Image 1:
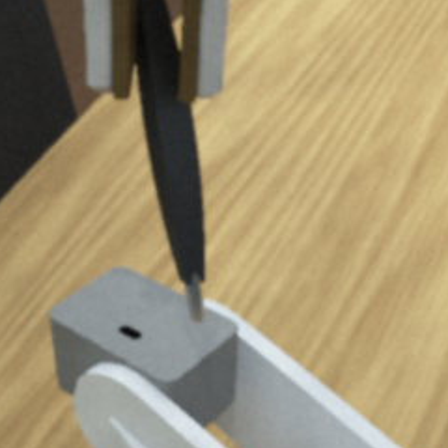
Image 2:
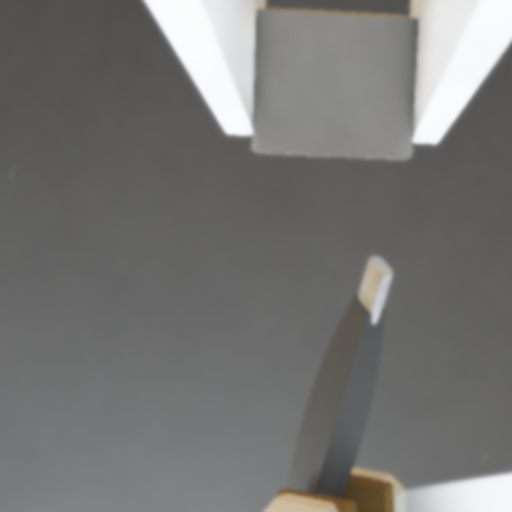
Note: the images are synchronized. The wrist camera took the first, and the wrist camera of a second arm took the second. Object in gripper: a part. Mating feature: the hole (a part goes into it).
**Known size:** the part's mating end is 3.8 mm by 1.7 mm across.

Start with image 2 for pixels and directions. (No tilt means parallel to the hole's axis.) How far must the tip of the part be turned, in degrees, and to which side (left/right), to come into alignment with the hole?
11 degrees, left

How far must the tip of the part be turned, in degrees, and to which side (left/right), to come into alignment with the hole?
11 degrees, left

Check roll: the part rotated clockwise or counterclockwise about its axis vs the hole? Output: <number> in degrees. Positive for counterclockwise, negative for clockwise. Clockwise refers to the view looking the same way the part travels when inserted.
-29

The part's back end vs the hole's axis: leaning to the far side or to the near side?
Far side

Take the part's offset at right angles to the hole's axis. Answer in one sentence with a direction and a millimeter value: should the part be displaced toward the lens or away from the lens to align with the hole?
It should be displaced 15 mm away from the lens.

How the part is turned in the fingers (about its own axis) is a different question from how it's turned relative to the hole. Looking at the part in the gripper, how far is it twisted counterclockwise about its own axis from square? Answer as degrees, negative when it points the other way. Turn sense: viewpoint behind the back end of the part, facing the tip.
20
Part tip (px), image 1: (197, 319)
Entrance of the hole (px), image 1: (130, 332)
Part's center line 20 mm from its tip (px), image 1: (176, 177)
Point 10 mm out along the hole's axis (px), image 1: (127, 281)
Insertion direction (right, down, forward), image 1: [0.06, 0.72, 0.69]
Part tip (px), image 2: (380, 265)
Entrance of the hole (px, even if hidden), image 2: (363, 143)
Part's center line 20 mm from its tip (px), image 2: (341, 397)
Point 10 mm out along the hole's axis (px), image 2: (359, 221)
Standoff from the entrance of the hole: 12 mm
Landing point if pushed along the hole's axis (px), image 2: (386, 162)
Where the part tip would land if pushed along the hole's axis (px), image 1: (196, 382)
